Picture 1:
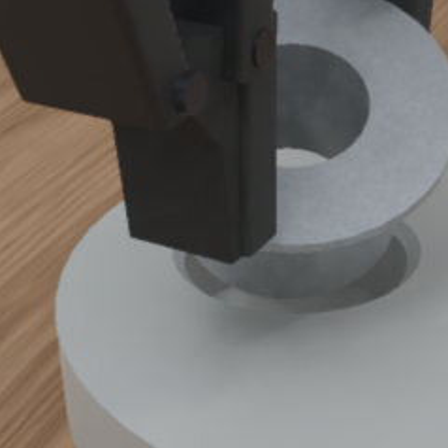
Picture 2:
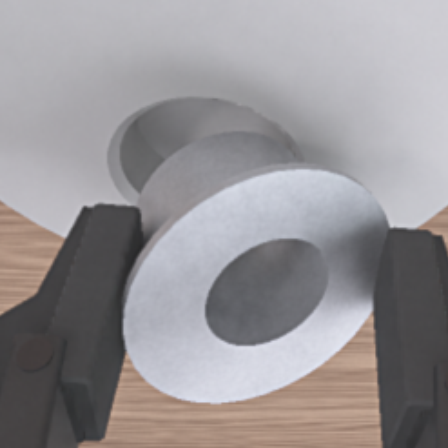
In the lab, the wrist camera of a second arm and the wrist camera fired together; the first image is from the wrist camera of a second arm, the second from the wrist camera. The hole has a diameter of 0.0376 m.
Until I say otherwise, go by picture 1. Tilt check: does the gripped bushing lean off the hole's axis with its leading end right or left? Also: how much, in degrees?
Left, 1°
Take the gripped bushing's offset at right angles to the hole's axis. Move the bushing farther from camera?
Yes
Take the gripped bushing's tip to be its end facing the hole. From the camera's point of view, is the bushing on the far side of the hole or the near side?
The near side
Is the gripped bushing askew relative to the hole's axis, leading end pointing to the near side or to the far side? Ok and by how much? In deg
Far side, 28°
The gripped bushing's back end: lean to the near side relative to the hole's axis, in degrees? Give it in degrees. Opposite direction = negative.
28
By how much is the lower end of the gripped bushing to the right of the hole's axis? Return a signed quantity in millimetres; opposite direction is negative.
-1.4
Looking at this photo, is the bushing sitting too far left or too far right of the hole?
It's sitting too far left.
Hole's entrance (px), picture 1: (295, 247)
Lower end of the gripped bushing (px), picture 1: (287, 204)
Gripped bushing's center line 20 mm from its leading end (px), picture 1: (290, 124)
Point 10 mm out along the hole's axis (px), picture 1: (296, 193)
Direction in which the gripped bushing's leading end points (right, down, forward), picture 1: [0.06, 0.44, 0.89]
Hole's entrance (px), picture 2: (207, 173)
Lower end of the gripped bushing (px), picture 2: (223, 210)
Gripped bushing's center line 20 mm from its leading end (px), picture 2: (259, 275)
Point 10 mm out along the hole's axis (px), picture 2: (200, 210)
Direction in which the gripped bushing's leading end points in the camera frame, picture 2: [-0.42, -0.42, 0.81]
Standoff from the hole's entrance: 10.2 mm
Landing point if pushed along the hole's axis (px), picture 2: (229, 172)
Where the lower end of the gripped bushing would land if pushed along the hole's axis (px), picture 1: (286, 260)
